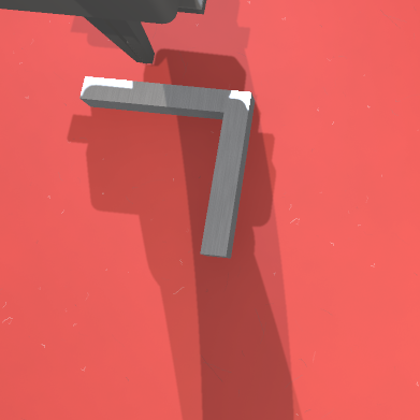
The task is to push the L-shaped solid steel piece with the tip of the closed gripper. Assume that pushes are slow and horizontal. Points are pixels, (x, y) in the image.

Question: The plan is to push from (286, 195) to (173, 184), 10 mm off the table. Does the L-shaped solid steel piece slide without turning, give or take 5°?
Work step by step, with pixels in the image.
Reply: In the image, it goes mostly left.
The center of mass is at (195, 136).
The push's line passes below the center of mass.
Pushing left, below the center of mass, turns it clockwise.
Answer: No.
